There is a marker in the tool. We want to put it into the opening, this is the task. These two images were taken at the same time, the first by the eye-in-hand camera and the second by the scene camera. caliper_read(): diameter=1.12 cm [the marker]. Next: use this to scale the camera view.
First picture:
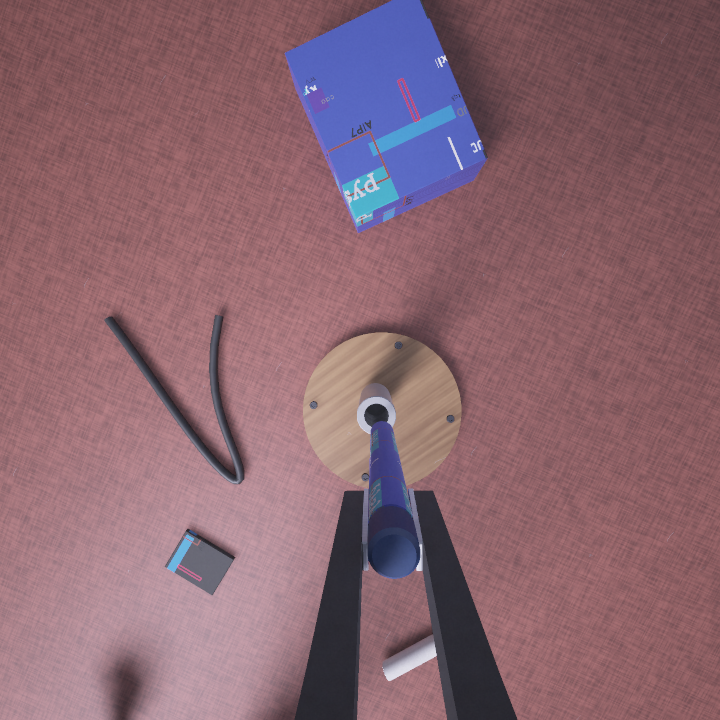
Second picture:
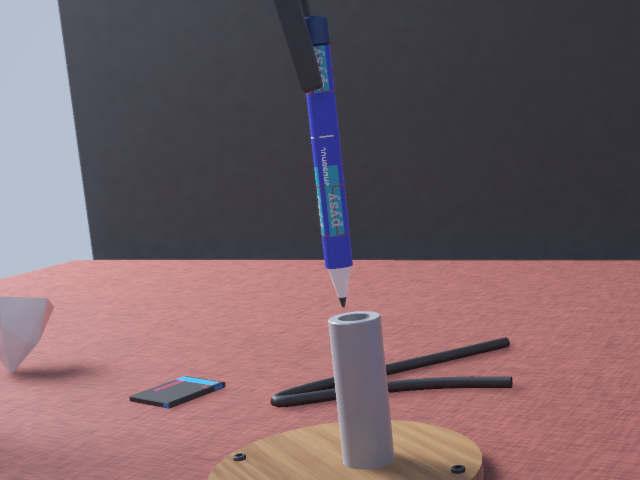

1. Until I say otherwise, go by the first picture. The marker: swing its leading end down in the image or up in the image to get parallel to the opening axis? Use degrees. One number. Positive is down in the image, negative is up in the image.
0
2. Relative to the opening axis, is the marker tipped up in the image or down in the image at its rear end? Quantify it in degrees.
0°
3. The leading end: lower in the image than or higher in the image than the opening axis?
Lower
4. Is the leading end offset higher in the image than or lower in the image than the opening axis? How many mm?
4 mm lower
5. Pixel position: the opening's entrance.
[376, 415]
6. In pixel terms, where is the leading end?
[381, 424]
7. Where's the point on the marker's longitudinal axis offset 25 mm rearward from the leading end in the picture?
[382, 437]
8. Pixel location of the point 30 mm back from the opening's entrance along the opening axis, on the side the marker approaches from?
[377, 429]
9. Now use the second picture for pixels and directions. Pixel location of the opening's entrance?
[354, 317]
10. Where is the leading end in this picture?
[343, 307]
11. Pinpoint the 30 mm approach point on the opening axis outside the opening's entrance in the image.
[346, 244]
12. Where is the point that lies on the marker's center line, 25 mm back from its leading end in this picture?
[337, 246]
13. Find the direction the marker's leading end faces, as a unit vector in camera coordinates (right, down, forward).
[0.11, 0.99, 0.13]
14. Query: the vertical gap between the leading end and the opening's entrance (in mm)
5
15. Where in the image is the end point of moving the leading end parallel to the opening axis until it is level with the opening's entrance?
[344, 319]
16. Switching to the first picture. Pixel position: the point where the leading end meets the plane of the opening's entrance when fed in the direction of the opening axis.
[380, 422]
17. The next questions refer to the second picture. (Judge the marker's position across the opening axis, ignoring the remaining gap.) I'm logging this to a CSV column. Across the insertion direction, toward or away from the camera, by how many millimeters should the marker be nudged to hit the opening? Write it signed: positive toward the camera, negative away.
-2
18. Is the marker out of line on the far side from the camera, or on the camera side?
On the camera side, 2 mm.
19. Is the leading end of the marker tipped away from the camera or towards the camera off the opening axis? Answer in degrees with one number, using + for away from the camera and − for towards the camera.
0
